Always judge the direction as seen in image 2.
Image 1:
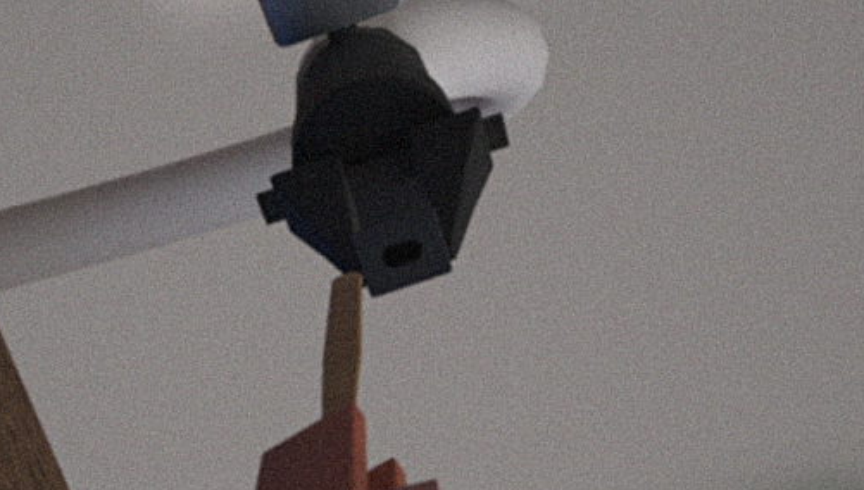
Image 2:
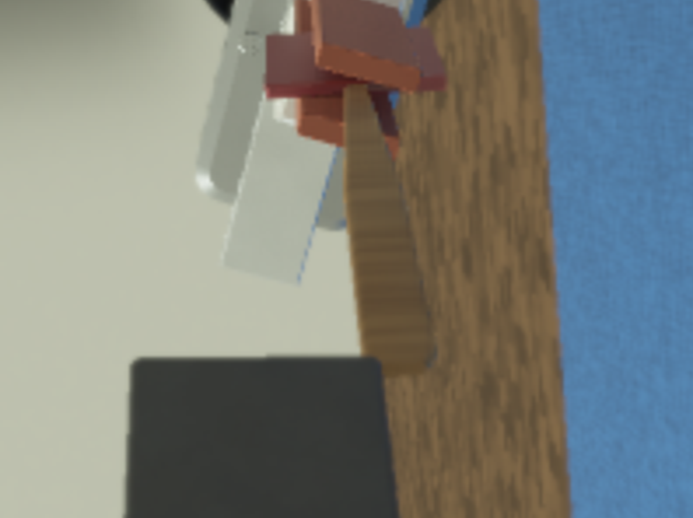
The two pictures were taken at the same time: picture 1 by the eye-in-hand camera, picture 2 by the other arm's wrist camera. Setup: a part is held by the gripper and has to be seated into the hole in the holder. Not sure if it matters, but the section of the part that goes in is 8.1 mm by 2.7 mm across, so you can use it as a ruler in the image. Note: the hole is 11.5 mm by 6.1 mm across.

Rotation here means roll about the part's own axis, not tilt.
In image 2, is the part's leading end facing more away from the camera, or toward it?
Toward
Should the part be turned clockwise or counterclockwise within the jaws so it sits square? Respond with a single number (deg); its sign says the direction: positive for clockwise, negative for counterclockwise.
18
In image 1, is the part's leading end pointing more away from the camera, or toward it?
Away
